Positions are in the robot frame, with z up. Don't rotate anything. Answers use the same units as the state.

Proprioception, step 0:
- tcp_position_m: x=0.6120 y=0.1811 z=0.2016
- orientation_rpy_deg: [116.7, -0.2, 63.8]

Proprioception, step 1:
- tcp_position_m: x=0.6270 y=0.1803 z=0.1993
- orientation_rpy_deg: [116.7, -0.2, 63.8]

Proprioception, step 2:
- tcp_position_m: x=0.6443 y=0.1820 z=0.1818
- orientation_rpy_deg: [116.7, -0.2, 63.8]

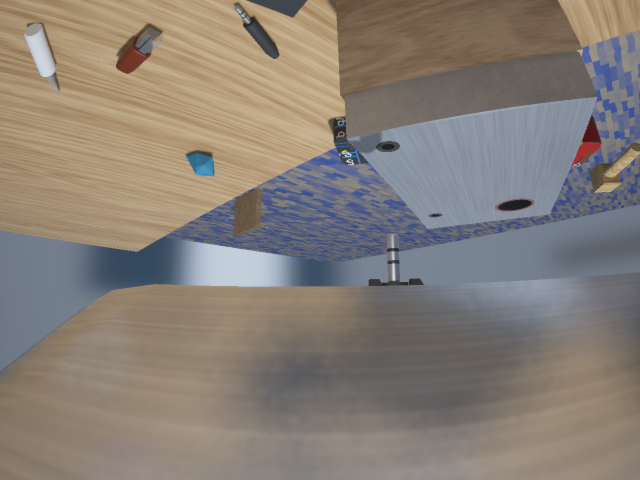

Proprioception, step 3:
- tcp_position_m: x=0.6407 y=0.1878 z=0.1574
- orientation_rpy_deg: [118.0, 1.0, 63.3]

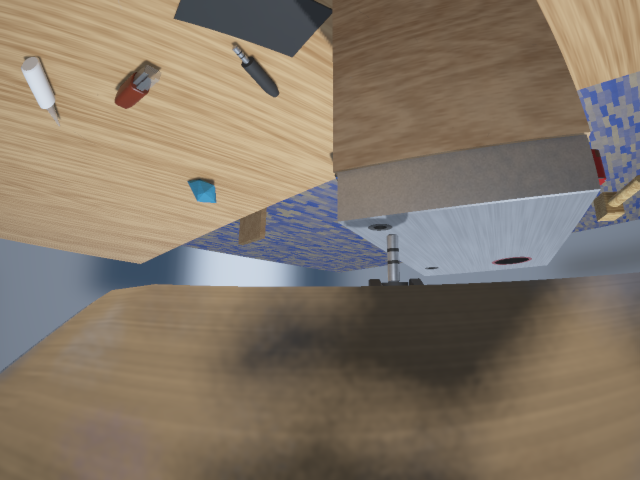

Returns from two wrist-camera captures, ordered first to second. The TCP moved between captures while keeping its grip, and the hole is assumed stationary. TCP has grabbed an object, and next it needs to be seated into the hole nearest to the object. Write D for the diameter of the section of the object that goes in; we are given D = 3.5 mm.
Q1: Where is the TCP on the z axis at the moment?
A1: 0.1574 m

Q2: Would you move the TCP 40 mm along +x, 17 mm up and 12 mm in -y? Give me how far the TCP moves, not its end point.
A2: x=0.0400 y=-0.0120 z=0.0170

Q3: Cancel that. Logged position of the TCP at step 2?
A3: x=0.6443 y=0.1820 z=0.1818
